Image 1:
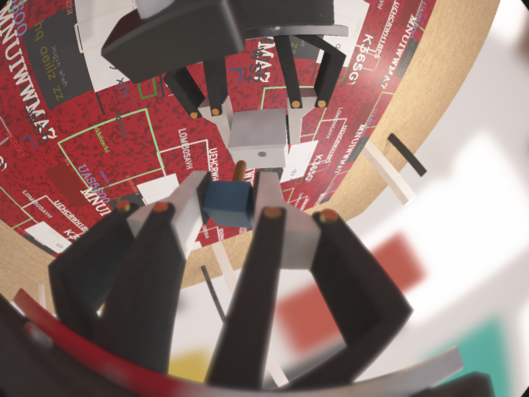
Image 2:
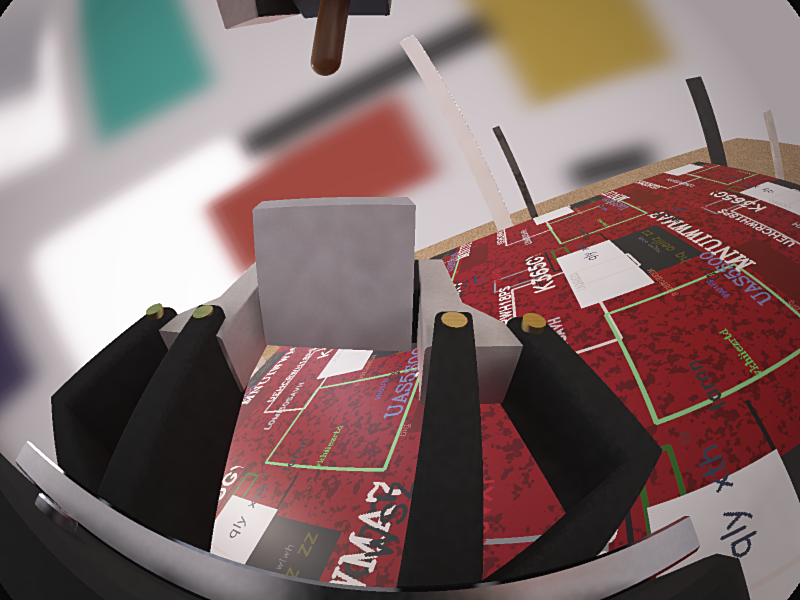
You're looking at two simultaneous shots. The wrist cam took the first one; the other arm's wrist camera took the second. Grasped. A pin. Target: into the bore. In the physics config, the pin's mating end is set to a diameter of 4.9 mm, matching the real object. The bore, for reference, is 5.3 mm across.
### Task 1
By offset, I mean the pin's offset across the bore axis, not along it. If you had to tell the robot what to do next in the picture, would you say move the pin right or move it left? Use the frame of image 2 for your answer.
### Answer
I'd say move it right.

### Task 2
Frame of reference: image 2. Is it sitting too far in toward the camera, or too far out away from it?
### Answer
Too far in toward the camera

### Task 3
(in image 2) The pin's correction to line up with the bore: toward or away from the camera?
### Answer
Away

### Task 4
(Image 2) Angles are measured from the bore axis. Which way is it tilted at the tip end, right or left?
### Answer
left

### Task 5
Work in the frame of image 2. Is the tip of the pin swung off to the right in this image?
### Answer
No.

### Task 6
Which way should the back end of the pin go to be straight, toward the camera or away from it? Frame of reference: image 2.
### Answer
Away from the camera, by 5°.

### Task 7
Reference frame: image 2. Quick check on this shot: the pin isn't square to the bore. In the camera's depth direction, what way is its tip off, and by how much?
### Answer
Away from the camera, 5°

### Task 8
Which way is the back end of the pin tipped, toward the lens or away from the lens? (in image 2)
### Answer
Toward the lens
